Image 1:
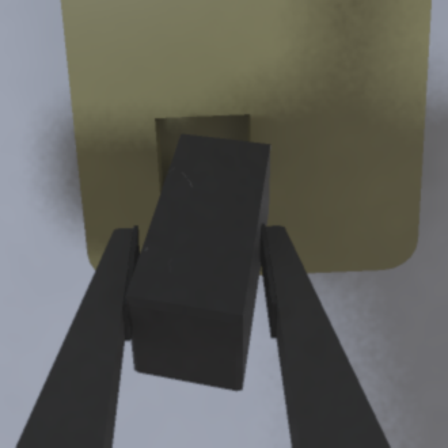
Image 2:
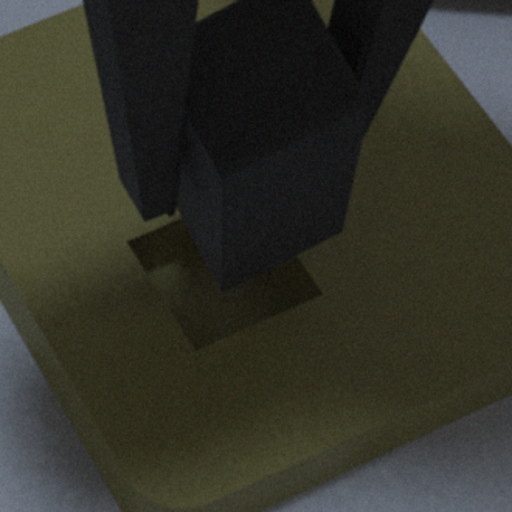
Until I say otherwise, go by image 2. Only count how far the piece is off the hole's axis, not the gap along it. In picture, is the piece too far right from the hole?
Yes

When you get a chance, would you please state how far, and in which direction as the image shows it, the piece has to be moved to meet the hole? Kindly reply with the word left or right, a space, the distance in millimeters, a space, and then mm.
left 2.9 mm

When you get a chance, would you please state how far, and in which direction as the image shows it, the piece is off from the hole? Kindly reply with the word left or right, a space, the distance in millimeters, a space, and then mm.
right 2.9 mm

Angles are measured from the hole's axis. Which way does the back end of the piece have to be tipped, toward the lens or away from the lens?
Away from the lens

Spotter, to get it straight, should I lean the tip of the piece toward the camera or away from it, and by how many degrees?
Toward the camera, 16°

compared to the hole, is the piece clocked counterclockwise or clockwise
clockwise

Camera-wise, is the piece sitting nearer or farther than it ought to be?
farther

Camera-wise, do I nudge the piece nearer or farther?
nearer

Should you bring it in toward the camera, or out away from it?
In toward the camera

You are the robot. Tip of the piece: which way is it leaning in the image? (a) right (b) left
a

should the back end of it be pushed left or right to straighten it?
right
